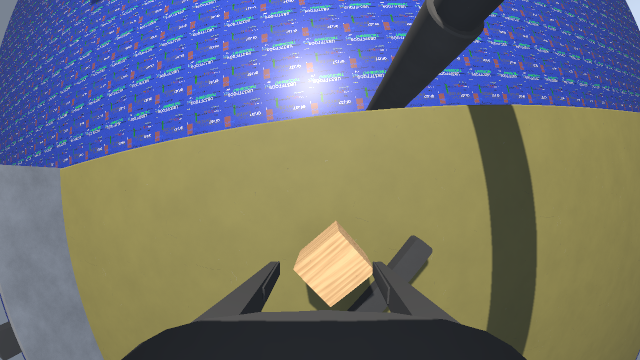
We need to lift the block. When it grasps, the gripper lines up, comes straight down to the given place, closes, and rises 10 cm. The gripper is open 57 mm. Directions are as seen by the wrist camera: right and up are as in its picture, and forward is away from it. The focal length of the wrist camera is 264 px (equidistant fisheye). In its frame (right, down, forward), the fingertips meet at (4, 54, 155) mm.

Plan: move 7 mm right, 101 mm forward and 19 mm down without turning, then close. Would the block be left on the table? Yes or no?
Yes

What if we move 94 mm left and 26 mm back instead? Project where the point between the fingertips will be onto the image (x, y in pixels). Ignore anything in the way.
(165, 272)

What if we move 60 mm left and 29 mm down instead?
(234, 305)

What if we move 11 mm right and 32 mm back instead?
(350, 289)

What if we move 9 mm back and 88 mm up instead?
(326, 119)

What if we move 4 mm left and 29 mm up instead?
(319, 222)

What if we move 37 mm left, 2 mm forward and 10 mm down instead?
(267, 281)

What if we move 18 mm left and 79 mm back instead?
(276, 341)

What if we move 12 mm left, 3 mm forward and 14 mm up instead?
(307, 245)
